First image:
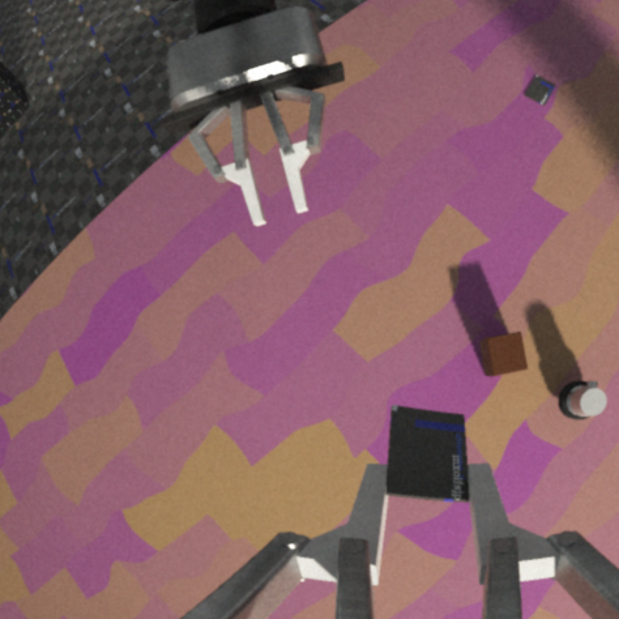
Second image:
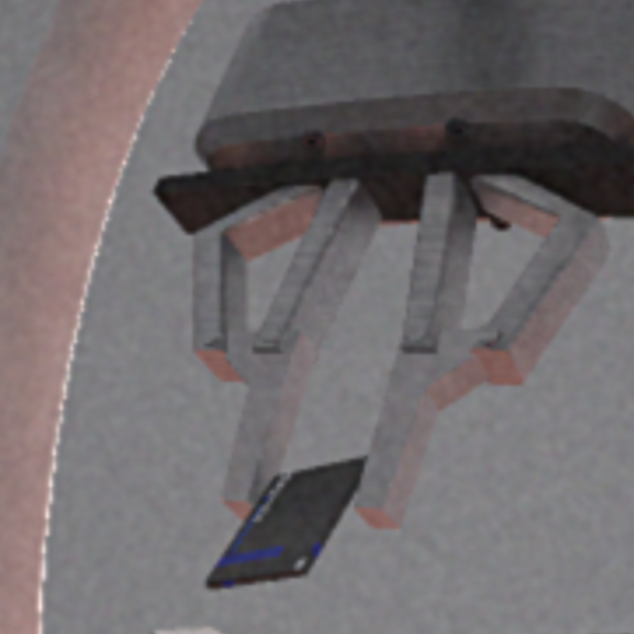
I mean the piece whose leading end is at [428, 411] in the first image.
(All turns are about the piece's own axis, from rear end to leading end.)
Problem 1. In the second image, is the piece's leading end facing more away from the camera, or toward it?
Toward

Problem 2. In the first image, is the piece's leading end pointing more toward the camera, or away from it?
Away

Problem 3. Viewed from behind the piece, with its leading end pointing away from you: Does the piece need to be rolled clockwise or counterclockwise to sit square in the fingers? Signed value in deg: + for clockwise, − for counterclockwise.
-15

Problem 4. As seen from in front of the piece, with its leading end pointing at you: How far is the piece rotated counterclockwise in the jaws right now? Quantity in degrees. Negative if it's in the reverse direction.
15

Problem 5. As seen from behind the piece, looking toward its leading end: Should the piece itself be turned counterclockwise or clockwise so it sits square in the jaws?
Counterclockwise

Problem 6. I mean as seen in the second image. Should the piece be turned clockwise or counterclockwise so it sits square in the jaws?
Clockwise
